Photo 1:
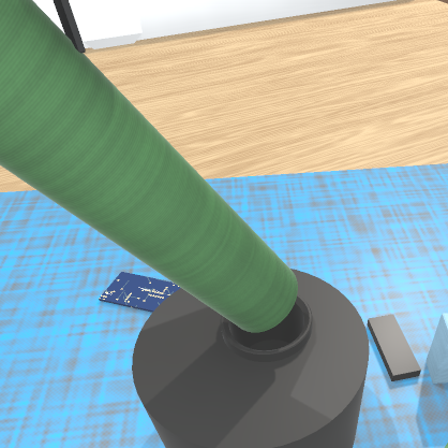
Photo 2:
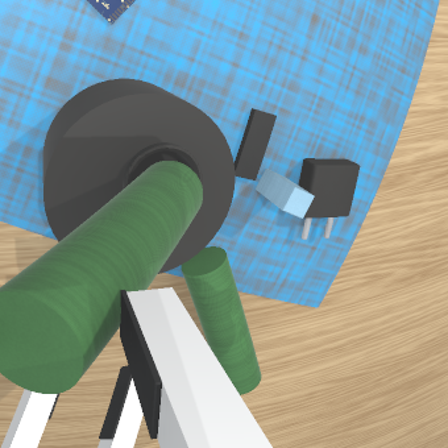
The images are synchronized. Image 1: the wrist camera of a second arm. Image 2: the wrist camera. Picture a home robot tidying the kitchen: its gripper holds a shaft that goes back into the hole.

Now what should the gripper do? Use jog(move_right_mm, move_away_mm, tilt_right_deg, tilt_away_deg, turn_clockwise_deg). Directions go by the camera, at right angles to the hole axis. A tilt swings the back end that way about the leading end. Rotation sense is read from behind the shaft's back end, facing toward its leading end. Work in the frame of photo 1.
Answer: jog(0.4, 0.1, 28, 12, 0)
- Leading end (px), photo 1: (263,296)
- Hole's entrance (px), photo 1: (266,317)
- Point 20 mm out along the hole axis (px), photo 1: (262,281)
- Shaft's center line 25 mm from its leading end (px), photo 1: (225,264)
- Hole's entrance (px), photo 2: (164,184)
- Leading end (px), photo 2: (170,193)
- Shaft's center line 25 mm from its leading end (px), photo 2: (152,213)
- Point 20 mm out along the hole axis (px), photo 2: (175,199)
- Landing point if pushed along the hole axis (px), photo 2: (163,184)
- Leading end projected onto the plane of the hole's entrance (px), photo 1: (265,317)
